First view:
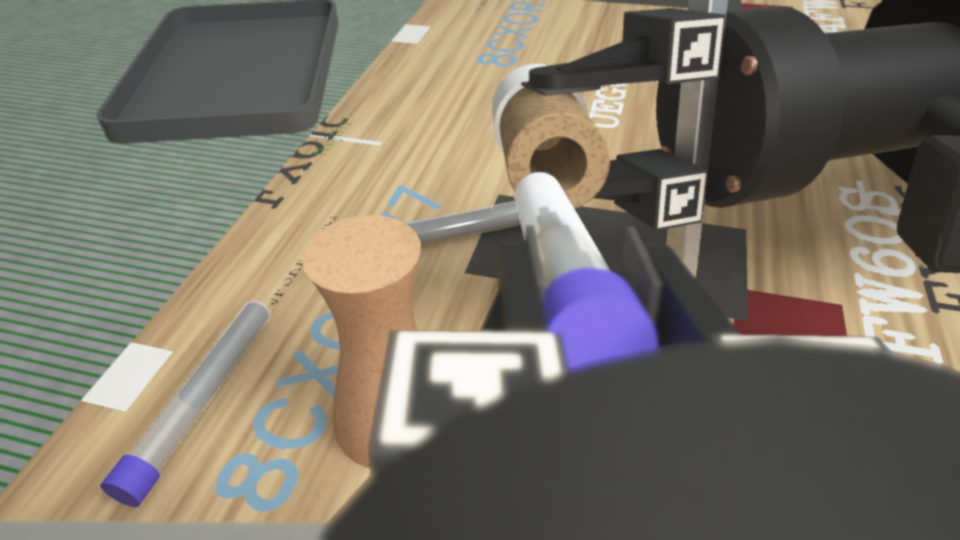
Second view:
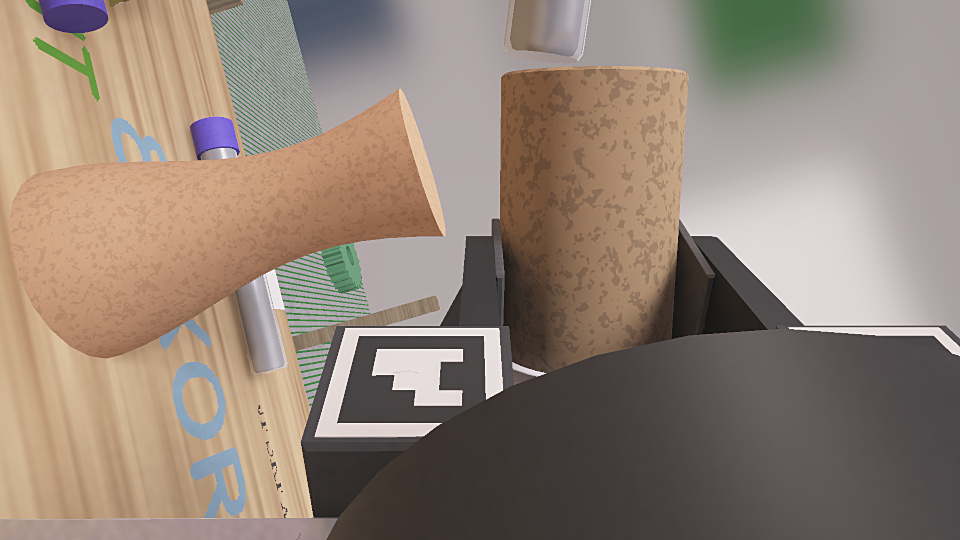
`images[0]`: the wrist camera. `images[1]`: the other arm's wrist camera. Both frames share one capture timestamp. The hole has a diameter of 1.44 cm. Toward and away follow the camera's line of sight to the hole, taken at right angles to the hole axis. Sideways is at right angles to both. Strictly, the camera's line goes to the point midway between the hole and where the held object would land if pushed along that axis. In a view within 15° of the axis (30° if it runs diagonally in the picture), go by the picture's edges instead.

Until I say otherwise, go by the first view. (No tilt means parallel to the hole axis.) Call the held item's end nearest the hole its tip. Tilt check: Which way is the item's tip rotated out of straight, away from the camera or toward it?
The tip is rotated 7° away from the camera.
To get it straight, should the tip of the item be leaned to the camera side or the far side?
Lean it 7° to the camera side.
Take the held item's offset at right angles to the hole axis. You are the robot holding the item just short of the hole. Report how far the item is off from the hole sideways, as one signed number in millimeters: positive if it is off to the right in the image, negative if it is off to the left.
-7.2 mm
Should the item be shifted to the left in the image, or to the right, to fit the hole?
It should be shifted to the right.
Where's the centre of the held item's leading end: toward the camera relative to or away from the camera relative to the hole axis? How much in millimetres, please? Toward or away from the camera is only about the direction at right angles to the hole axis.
away, 4.6 mm
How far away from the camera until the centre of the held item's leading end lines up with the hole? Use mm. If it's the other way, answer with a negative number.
-4.6
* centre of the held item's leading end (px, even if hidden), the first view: (538, 195)
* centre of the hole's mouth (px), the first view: (558, 165)
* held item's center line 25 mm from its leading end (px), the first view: (548, 220)
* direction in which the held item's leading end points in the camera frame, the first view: [-0.01, -0.33, 0.94]
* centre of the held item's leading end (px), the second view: (541, 57)
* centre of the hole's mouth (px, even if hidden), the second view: (592, 74)
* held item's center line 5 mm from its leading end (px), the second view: (546, 21)
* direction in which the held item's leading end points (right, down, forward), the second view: [-0.13, 0.97, 0.20]
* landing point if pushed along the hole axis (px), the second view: (541, 77)
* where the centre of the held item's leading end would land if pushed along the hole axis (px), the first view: (536, 191)
